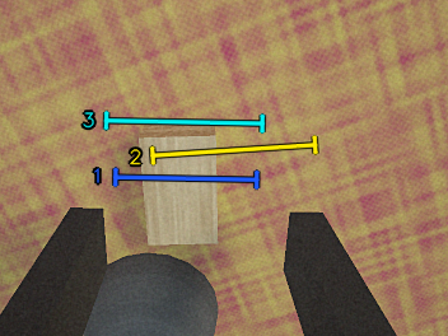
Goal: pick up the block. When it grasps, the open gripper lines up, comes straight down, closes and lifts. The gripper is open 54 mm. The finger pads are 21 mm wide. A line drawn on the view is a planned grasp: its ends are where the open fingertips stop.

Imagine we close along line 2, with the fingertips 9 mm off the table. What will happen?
A finger hits the block on the way in.
